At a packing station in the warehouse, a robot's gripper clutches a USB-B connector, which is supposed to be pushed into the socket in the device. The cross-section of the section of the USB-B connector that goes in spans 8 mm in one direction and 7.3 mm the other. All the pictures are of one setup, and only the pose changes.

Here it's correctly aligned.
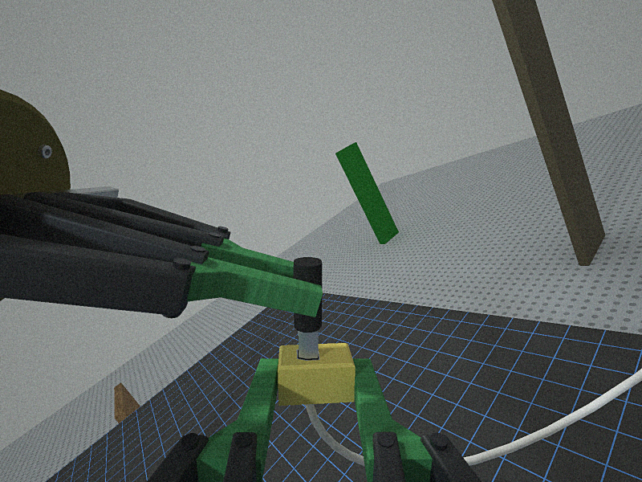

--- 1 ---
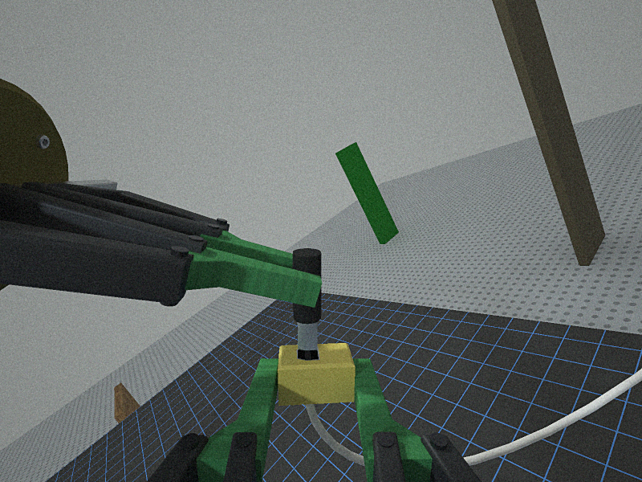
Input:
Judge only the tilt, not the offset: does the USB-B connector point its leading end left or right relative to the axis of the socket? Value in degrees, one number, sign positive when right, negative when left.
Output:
0
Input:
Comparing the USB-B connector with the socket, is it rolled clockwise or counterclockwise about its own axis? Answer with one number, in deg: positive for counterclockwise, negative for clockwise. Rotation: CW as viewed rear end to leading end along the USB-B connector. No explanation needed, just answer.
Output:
0
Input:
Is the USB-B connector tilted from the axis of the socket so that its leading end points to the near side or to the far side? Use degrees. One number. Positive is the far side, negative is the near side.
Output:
0

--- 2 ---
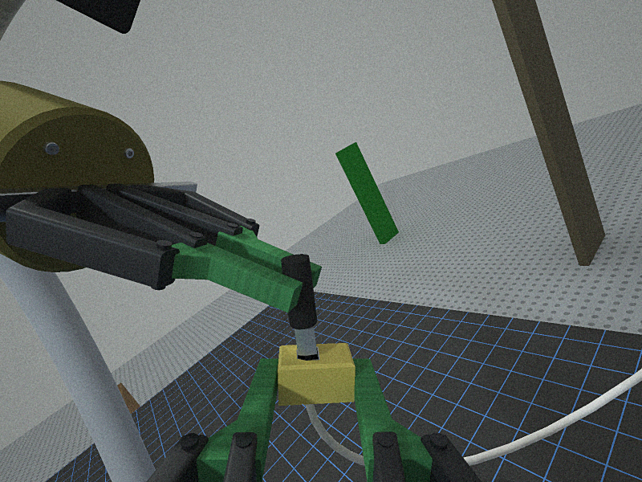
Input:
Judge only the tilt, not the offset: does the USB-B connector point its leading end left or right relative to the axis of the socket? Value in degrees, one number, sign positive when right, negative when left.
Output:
7
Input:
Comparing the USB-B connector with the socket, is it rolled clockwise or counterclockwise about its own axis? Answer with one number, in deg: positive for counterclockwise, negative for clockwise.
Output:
1
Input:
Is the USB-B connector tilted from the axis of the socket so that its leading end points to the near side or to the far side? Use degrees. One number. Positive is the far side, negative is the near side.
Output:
-1

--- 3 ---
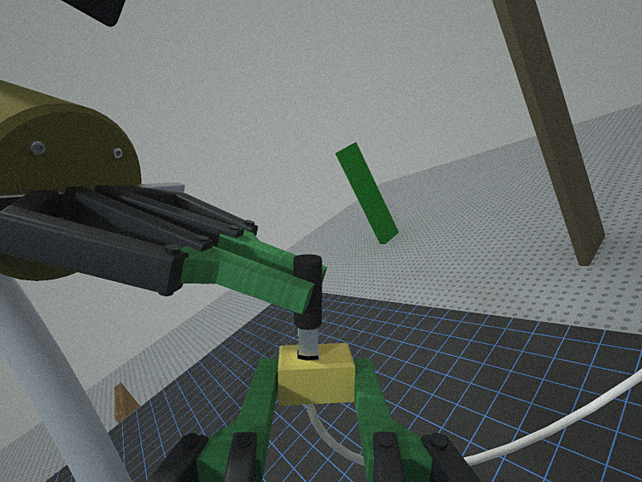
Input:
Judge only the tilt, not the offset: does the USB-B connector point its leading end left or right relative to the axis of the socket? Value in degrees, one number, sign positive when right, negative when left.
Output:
0
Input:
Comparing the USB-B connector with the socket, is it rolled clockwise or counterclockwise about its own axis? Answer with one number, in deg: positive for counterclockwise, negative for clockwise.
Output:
0
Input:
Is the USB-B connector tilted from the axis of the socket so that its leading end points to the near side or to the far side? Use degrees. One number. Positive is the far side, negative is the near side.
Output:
0

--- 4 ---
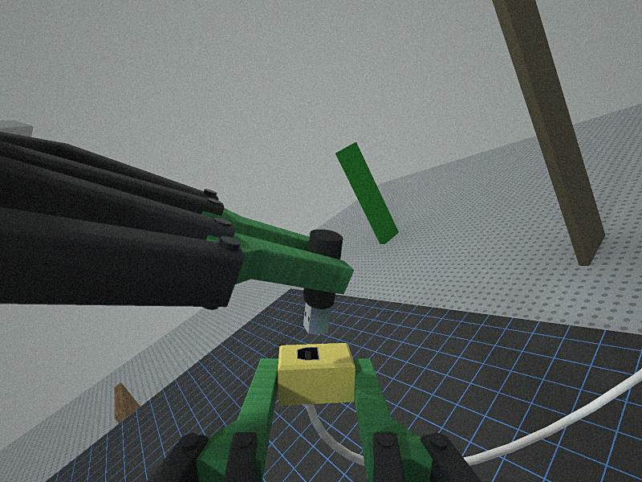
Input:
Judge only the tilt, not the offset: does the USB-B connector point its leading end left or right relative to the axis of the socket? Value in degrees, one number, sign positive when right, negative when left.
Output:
-6
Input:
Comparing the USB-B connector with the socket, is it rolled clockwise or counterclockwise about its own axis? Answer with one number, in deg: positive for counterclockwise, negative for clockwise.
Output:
18
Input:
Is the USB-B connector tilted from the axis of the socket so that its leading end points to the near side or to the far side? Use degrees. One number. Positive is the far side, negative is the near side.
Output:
7

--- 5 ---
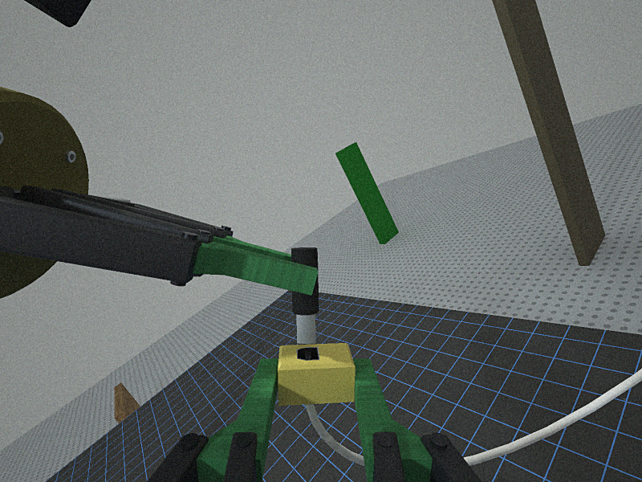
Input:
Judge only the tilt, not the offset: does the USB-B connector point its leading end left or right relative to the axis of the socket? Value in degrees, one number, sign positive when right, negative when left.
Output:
1
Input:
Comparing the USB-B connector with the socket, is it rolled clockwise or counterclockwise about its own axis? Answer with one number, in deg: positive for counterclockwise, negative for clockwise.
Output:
0
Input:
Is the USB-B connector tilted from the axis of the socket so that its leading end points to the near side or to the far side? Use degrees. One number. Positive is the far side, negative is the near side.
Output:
-10

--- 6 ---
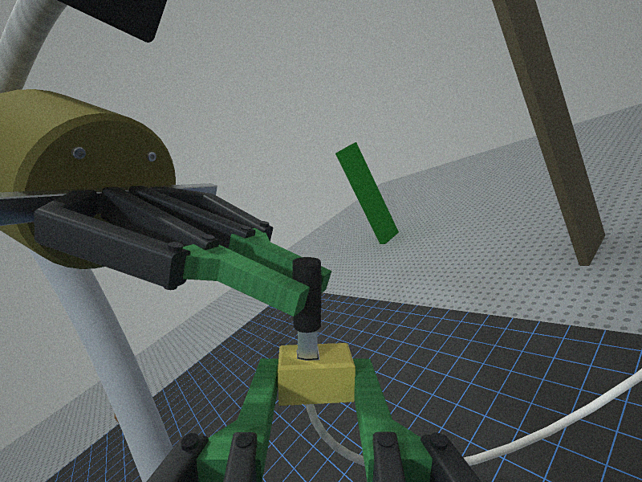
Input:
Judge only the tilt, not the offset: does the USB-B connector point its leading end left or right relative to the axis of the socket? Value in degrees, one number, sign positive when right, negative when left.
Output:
0
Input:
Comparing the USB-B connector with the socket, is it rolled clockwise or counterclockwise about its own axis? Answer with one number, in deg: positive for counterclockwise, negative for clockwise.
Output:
0
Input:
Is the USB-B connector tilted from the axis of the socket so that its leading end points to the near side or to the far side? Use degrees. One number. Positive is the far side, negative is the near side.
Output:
0

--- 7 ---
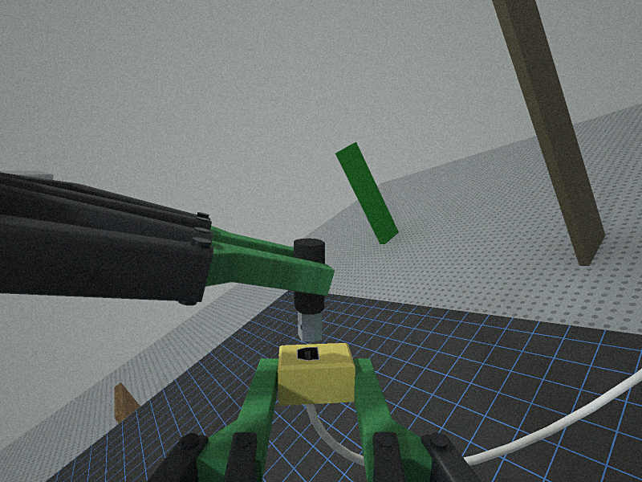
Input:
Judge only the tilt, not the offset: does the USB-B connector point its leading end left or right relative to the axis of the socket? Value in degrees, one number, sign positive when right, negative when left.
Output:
0
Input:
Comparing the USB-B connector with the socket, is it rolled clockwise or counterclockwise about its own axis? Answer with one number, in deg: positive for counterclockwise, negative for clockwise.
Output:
14
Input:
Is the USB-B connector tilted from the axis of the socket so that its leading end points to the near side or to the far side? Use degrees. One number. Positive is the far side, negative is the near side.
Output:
0
